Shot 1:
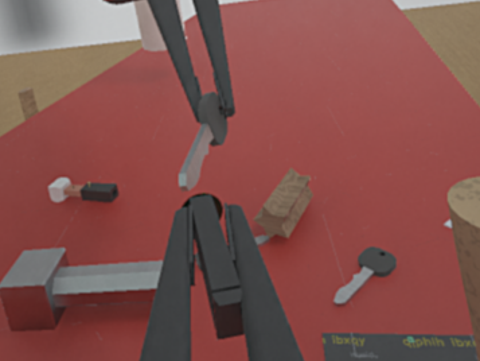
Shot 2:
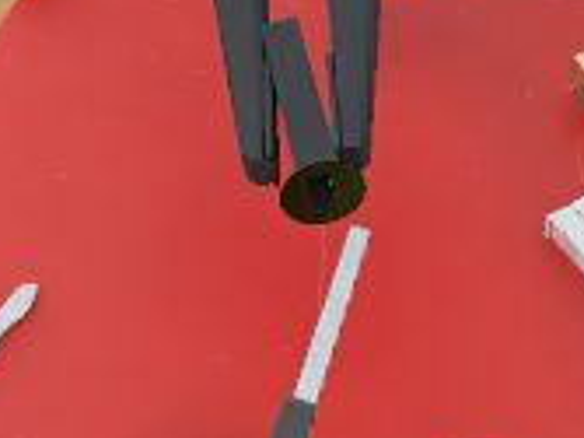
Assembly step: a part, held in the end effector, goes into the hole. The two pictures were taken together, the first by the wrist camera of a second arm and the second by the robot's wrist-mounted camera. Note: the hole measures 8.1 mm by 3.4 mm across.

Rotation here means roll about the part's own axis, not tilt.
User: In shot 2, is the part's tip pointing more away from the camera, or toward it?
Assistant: Away
